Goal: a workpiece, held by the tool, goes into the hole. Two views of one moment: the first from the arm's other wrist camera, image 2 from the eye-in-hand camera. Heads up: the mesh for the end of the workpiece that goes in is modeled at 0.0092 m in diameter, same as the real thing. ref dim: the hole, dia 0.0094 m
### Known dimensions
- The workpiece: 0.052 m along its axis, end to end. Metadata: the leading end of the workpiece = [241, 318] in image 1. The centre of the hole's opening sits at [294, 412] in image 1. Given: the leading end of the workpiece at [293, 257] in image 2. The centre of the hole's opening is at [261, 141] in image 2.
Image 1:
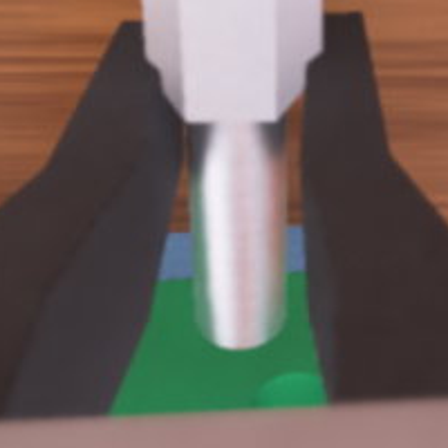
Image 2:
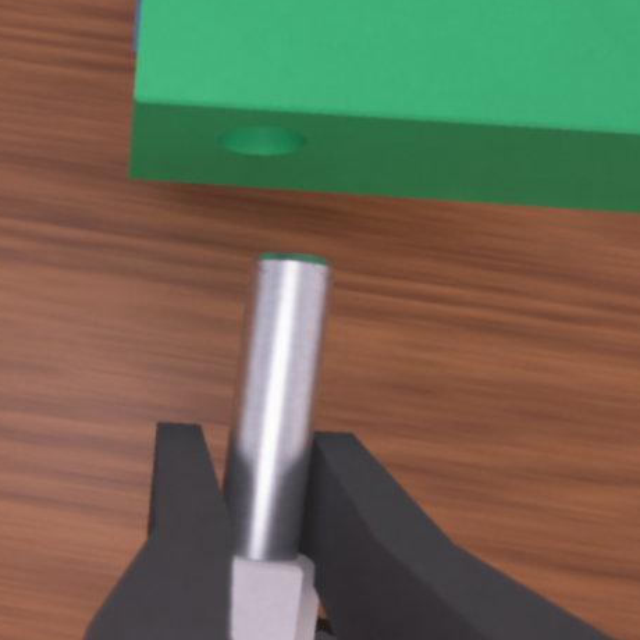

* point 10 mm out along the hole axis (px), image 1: [291, 355]
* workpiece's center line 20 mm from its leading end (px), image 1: [237, 177]
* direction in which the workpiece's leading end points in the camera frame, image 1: [-0.06, 0.82, 0.56]
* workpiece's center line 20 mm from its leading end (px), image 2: [270, 437]
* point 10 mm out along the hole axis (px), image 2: [254, 234]
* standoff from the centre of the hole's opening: 11.3 mm
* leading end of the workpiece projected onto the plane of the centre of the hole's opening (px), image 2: [301, 155]
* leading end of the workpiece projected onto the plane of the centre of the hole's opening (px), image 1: [247, 383]
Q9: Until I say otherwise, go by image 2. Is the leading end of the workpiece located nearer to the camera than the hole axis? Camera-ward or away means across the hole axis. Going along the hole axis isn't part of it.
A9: no
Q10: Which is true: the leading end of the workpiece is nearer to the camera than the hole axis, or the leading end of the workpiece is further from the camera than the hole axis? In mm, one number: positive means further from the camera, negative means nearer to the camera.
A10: 4.5
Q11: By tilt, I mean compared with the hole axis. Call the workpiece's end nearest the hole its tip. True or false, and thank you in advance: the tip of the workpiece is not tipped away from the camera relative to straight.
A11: True
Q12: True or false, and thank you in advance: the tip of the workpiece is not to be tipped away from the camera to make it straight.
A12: False
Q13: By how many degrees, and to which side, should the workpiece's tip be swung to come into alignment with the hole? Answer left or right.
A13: 2 degrees, left
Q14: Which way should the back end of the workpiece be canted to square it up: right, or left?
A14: It should be canted right.
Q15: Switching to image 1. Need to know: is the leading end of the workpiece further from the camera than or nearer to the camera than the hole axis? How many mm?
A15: 4.1 mm further
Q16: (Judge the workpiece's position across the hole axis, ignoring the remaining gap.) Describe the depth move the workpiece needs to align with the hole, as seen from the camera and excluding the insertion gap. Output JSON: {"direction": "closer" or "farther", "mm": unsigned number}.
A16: {"direction": "closer", "mm": 4.1}
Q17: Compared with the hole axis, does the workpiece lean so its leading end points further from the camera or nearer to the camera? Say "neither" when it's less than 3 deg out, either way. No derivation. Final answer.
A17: nearer
